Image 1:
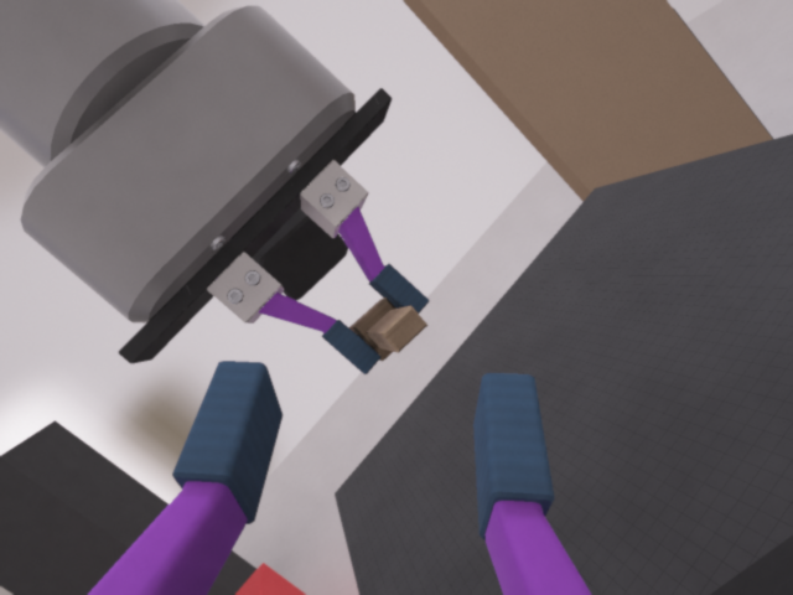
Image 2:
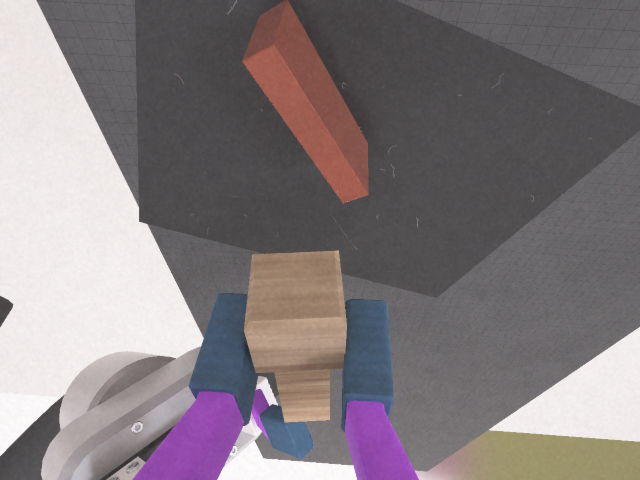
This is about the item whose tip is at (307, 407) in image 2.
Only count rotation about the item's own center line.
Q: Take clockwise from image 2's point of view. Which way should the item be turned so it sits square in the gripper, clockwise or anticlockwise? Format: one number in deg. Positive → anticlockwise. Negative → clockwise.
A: -6.5
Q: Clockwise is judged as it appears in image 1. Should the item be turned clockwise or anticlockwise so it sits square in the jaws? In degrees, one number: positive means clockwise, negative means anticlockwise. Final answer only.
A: -6.5
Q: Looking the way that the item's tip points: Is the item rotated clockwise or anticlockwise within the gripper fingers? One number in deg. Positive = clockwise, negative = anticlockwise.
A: -6.5
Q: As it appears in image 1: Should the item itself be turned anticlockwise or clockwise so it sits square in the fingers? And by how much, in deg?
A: 6.5° anticlockwise
